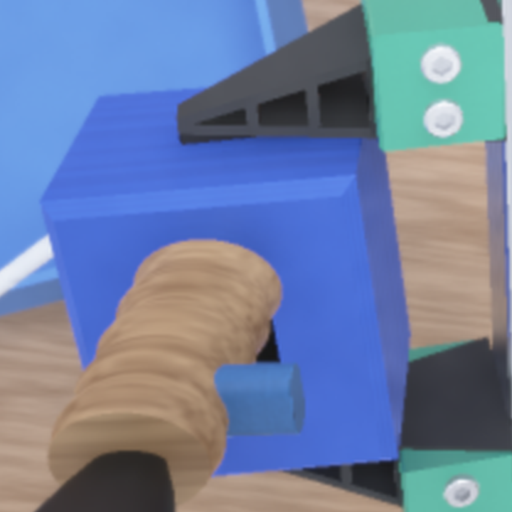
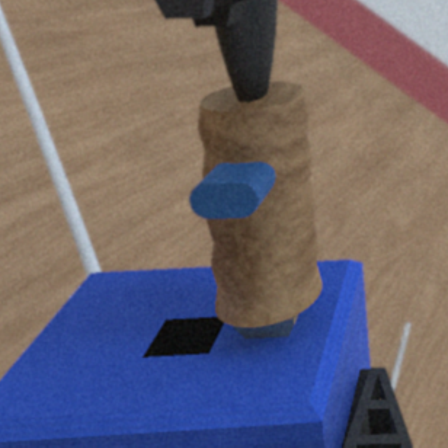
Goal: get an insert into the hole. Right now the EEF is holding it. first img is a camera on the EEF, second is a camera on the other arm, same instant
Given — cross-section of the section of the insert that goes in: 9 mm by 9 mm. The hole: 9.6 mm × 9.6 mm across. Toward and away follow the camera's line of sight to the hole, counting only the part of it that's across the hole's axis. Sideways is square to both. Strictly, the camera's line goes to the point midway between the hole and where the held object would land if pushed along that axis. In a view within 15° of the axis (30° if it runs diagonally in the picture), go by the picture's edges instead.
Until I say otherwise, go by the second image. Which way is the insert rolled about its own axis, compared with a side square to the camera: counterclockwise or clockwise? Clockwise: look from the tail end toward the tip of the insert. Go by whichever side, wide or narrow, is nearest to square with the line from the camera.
Clockwise
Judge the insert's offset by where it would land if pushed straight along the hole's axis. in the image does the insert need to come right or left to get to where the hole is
left
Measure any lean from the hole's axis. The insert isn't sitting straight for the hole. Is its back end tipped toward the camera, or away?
Away
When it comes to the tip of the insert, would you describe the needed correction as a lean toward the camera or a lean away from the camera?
Away
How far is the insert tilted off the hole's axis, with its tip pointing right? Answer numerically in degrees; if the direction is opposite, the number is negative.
-1
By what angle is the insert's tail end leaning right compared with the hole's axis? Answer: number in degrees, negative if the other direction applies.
1
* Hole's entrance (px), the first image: (240, 341)
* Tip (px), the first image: (219, 265)
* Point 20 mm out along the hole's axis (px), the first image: (212, 443)
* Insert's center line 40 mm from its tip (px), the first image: (118, 487)
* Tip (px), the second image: (272, 326)
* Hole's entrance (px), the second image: (186, 336)
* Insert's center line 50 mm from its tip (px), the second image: (245, 3)
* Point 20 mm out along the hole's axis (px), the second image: (169, 215)
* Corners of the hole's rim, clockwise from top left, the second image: (165, 319), (228, 315), (209, 353), (141, 357)
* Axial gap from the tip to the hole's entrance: 0 mm
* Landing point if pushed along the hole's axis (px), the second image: (272, 328)
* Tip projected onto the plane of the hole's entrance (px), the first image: (219, 263)
